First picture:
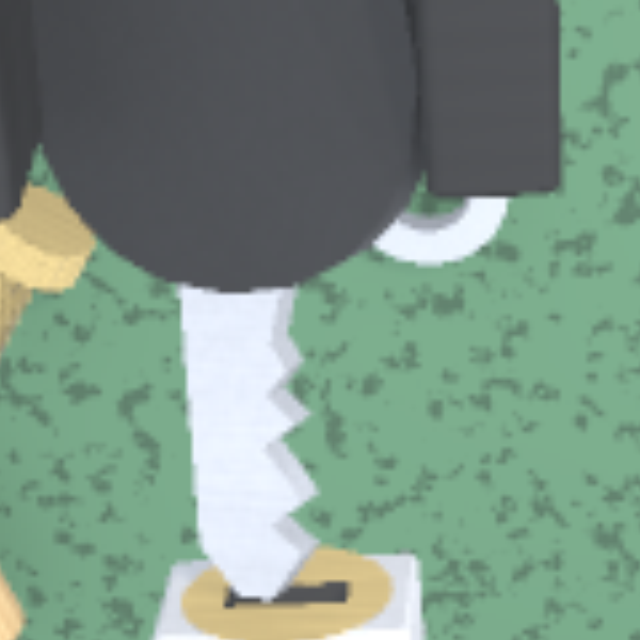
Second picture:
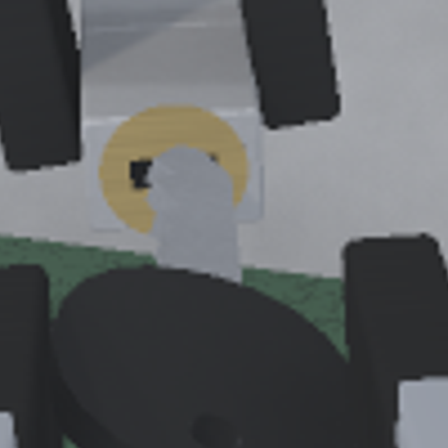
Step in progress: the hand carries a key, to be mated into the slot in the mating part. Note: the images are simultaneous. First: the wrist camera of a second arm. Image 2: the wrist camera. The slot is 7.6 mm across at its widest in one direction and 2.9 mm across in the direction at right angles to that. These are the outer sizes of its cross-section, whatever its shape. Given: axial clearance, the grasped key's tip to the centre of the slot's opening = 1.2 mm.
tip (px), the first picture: (264, 591)
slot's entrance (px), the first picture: (287, 594)
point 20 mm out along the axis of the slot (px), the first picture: (257, 285)
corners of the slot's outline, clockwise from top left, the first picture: (228, 586), (350, 581), (347, 603), (223, 607)
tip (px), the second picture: (186, 158)
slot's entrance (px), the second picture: (174, 172)
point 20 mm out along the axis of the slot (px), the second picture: (183, 281)
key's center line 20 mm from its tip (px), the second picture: (196, 298)
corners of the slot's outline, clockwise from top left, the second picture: (129, 160), (216, 154), (218, 184), (131, 190)
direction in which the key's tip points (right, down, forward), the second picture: [-0.04, -0.60, 0.80]
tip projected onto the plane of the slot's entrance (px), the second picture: (185, 152)
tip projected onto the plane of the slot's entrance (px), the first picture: (266, 609)

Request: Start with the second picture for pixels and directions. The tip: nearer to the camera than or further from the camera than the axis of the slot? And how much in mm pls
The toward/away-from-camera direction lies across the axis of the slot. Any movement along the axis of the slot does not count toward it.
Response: 2 mm nearer

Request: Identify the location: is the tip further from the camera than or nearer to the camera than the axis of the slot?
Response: nearer

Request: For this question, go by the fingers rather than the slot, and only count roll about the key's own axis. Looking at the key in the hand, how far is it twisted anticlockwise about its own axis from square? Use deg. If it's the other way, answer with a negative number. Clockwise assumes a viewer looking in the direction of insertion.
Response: -21

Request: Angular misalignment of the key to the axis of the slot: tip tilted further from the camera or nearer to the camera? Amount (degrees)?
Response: 9° nearer

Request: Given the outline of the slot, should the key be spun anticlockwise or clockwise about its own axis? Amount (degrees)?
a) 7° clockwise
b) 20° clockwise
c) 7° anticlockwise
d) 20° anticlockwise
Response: d

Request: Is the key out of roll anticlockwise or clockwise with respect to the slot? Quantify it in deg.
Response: 20° clockwise

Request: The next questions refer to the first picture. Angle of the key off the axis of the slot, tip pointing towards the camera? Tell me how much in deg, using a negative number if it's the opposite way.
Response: 8

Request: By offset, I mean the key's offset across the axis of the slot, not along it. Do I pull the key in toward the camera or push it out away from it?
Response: Push it out away from the camera, 2 mm.

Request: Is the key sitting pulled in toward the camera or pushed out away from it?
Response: Pulled in toward the camera, 2 mm.

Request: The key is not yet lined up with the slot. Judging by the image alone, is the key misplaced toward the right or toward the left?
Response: Toward the left

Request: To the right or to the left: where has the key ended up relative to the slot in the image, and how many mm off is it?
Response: To the left, 1 mm
